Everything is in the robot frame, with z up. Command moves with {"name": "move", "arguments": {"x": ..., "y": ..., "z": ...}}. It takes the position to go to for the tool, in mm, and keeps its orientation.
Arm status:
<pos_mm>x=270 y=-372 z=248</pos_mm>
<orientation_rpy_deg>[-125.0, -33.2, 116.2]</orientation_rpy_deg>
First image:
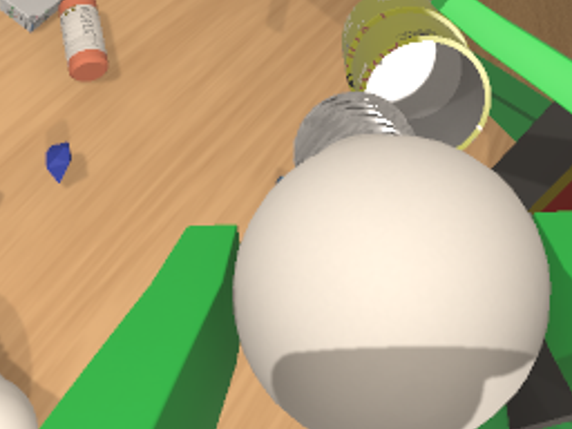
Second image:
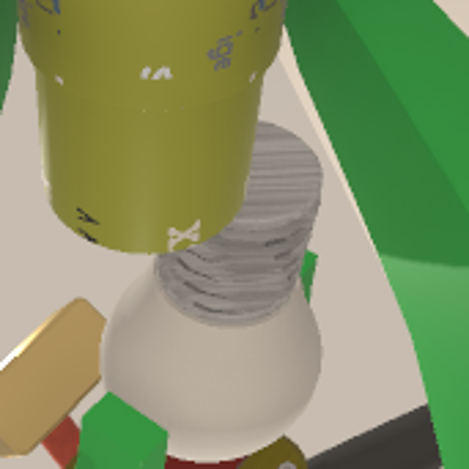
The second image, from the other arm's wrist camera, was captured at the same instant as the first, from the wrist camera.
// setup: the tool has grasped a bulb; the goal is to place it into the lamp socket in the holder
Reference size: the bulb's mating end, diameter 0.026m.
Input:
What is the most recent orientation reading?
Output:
[-125.0, -33.2, 116.2]
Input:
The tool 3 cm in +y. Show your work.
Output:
Now at x=270 y=-372 z=248
Move by x=0 y=30 z=0
x: 270 + 0 = 270
y: -372 + 30 = -342
z: 248 + 0 = 248
Answer: {"name": "move", "arguments": {"x": 270, "y": -342, "z": 248}}
